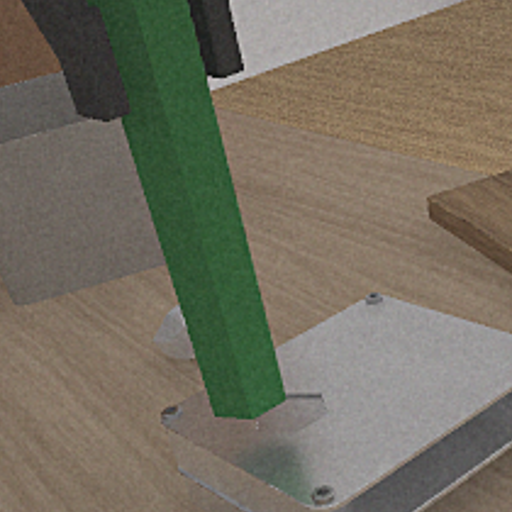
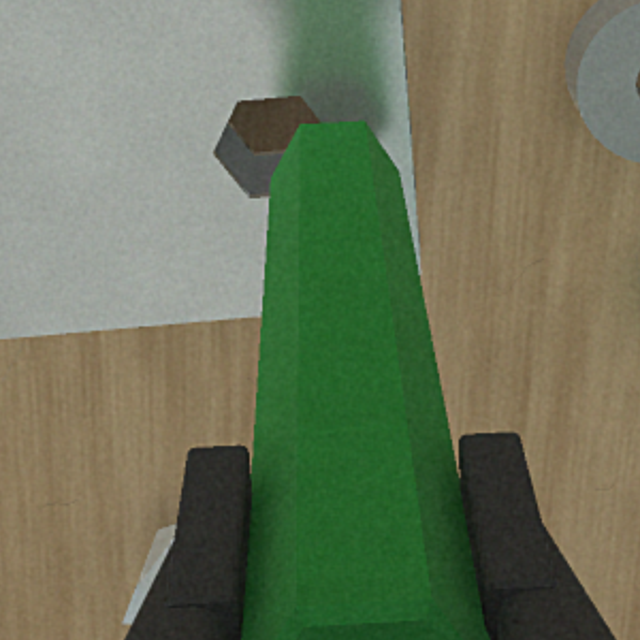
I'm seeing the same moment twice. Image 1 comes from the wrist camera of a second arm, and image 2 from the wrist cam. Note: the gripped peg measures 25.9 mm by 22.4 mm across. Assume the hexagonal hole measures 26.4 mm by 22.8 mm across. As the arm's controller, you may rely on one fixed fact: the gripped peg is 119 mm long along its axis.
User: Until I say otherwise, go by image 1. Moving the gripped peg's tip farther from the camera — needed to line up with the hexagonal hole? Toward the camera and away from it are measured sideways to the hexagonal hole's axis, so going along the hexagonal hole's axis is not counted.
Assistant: Yes
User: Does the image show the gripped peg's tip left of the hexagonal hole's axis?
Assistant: Yes
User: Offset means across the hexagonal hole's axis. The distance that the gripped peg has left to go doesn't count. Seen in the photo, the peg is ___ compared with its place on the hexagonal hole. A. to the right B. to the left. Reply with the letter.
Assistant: B
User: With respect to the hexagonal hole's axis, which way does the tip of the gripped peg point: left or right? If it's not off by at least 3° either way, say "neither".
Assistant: neither
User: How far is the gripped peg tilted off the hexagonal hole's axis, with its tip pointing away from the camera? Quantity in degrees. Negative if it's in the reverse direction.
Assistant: 3
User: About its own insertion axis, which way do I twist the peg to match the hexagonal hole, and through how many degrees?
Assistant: Counterclockwise, through 3 degrees.
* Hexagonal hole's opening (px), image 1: [290, 412]
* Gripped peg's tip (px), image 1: [249, 400]
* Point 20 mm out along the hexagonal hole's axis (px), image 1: [276, 357]
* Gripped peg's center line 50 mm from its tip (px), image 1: [206, 246]
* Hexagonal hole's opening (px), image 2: [274, 147]
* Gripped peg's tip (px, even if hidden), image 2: [334, 172]
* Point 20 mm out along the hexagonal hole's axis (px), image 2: [271, 194]
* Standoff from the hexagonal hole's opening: 11.0 mm
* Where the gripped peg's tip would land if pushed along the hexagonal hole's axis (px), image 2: [333, 147]
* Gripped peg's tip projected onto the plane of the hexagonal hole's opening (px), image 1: [258, 429]
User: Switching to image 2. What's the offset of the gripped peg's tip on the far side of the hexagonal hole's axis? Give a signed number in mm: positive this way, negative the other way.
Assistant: -0.3
